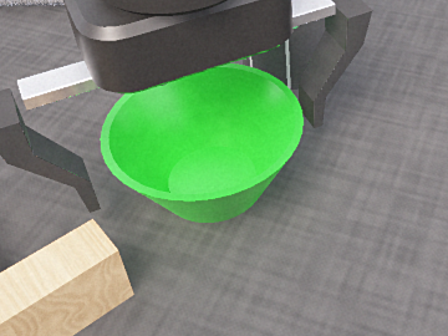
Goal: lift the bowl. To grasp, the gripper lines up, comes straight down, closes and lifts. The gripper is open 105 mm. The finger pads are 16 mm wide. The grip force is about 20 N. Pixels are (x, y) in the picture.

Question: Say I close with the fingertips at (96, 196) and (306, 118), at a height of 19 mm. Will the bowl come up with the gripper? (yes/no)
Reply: yes
